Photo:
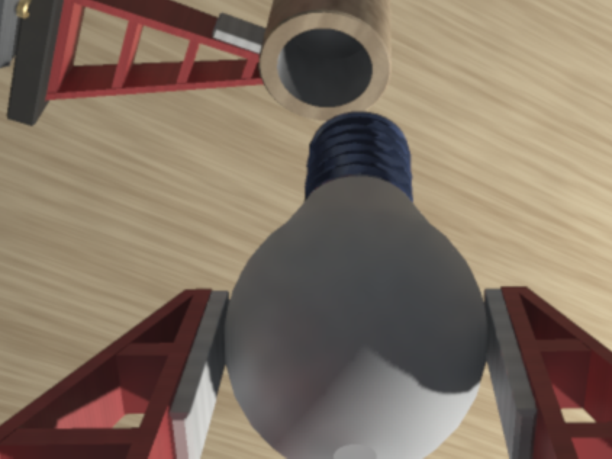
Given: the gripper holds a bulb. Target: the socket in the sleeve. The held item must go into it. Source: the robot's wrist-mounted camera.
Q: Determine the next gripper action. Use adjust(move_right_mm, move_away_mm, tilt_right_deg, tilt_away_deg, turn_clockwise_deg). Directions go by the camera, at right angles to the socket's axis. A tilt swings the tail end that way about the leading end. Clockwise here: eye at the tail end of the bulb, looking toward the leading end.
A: adjust(-7.1, -3.0, -1, 2, 0)
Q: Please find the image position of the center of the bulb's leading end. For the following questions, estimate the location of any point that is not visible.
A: (359, 149)
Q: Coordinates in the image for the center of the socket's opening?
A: (325, 69)
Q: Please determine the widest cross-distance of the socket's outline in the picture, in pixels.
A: 96 px
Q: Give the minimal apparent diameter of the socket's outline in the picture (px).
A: 79 px
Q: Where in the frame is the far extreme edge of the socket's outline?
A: (322, 107)
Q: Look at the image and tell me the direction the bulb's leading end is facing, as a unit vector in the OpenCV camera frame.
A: [-0.02, -0.57, 0.82]
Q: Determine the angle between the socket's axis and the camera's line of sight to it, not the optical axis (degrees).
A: 34°
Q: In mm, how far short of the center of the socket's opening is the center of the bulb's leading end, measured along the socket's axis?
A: 18.6 mm
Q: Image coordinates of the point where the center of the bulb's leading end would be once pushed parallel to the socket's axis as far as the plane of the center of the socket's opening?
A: (362, 85)
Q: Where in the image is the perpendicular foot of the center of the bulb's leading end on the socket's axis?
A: (317, 132)
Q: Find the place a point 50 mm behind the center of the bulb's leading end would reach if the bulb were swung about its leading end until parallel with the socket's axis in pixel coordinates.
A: (347, 443)
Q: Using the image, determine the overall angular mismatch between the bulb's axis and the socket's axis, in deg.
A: 3°
